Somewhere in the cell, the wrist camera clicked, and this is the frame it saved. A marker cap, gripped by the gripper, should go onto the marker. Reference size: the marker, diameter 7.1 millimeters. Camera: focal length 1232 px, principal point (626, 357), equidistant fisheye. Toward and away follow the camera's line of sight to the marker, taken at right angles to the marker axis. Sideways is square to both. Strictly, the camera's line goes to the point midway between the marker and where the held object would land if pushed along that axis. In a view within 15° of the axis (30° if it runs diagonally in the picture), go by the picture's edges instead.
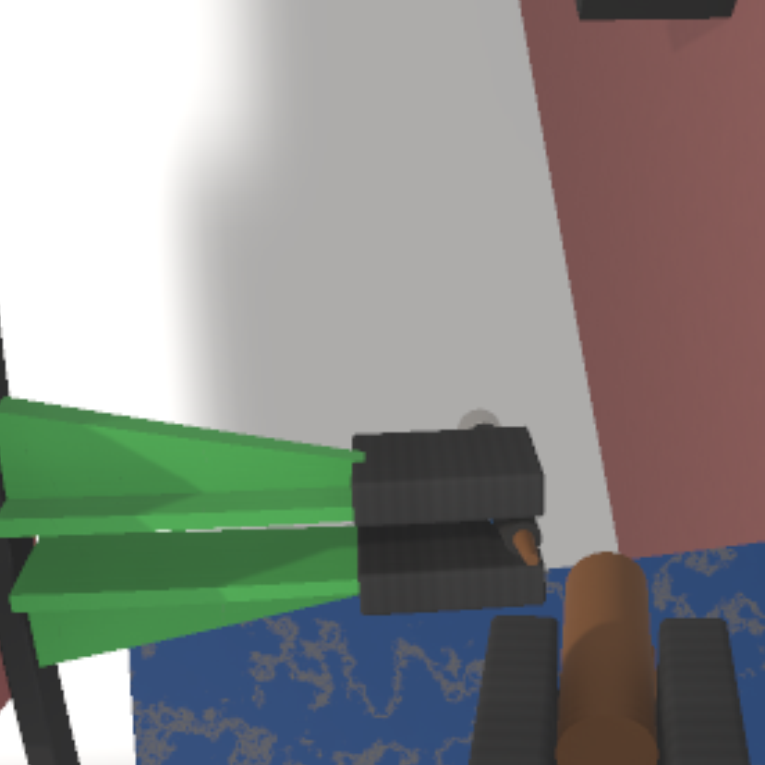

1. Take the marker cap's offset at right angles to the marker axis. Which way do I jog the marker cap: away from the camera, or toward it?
away
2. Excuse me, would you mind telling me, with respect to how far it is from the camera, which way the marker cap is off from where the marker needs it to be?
Too near the camera
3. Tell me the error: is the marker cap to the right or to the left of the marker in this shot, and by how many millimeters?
To the right, 9 millimeters
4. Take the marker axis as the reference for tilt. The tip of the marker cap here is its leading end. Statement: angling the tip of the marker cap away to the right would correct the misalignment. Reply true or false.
false
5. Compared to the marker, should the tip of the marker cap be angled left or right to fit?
Left.
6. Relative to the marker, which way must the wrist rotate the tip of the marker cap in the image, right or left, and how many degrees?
Left, 13 degrees
